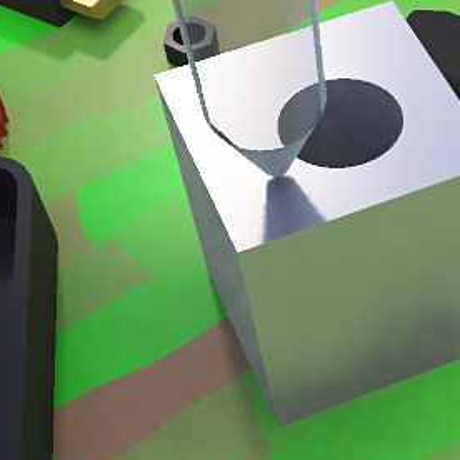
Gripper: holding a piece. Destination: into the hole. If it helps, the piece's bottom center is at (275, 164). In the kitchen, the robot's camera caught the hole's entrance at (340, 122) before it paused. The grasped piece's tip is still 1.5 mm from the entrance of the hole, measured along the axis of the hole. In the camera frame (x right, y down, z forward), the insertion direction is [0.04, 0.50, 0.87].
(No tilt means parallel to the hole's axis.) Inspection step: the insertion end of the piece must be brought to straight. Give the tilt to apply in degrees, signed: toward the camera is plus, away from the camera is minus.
11°

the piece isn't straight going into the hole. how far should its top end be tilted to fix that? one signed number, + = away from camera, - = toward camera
+11°

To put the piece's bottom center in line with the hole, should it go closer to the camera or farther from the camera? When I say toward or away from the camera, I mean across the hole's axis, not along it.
farther

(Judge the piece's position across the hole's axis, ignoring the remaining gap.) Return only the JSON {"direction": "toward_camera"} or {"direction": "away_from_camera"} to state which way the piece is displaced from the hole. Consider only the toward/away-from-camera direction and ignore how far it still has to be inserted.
{"direction": "toward_camera"}

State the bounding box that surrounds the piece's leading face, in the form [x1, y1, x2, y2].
[261, 152, 290, 176]

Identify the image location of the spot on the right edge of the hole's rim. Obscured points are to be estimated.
(402, 114)

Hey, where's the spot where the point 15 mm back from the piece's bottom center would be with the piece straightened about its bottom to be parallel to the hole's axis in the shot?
(260, 73)

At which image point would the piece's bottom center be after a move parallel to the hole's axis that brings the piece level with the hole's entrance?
(277, 172)
